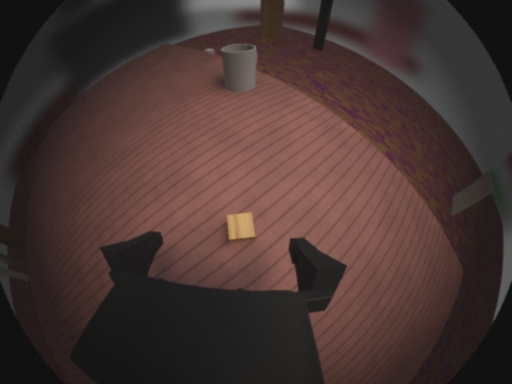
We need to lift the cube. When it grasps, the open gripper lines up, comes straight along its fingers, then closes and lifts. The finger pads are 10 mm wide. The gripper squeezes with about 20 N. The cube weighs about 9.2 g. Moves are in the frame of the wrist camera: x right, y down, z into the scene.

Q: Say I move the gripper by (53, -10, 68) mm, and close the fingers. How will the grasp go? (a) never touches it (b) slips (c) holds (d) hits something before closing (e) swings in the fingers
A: d

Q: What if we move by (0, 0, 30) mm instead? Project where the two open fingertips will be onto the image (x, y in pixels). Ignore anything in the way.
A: (179, 229) and (282, 233)

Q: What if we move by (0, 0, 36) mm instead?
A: (182, 227) and (281, 231)

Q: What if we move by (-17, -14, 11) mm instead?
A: (151, 216) and (263, 221)

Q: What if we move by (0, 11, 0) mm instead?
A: (163, 250) and (288, 257)

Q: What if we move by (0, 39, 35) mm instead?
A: (185, 267) and (279, 271)

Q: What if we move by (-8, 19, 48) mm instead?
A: (181, 243) and (270, 248)

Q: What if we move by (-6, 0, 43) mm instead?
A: (179, 226) and (273, 229)

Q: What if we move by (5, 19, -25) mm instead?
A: (153, 276) and (303, 286)
